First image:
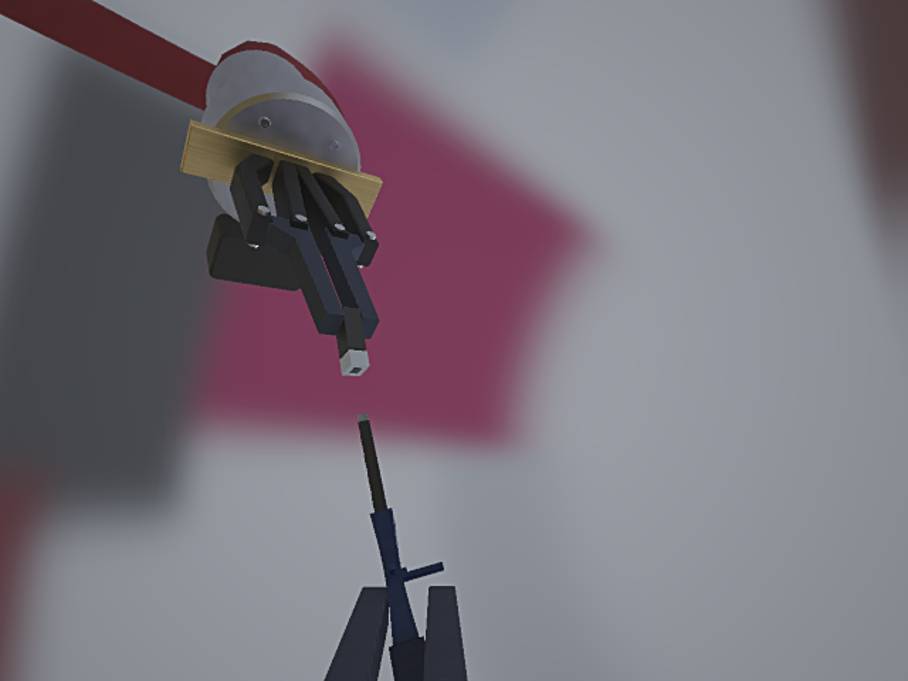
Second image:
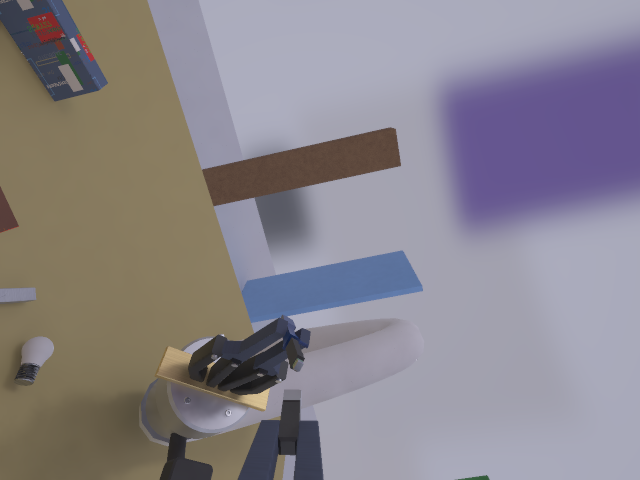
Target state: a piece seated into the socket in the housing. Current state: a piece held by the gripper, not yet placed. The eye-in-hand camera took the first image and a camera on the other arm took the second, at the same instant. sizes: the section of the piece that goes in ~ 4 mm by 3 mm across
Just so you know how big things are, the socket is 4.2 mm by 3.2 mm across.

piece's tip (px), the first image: (362, 417)
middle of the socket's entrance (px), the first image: (355, 370)
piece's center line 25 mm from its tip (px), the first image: (375, 479)
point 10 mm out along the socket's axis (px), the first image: (359, 397)
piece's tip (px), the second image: (298, 366)
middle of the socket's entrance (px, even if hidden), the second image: (292, 397)
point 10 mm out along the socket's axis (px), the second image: (294, 380)
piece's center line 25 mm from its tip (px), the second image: (293, 351)
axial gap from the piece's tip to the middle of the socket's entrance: 0.0159 m
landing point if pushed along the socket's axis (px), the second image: (296, 392)
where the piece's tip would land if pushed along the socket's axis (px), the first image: (356, 374)
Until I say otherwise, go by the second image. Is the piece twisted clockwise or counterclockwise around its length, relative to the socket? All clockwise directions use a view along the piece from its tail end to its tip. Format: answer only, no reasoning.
counterclockwise
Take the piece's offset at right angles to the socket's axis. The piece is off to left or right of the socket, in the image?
Right
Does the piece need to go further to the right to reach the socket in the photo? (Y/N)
N
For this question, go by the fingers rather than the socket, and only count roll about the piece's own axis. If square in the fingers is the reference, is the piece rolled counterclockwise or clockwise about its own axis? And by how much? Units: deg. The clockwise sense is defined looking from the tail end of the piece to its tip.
Can't tell exactly from this view: probably between 16° clockwise and 13° counterclockwise. A closer look or another angle would help.
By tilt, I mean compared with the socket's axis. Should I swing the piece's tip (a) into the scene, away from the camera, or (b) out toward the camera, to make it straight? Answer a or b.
a
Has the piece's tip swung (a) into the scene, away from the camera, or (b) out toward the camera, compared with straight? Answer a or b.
b
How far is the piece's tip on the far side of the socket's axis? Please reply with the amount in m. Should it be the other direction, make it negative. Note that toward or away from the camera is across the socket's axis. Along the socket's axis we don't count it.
-0.0029
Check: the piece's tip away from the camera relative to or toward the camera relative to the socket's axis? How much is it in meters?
0.0029 m toward
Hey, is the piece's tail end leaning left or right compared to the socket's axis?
left
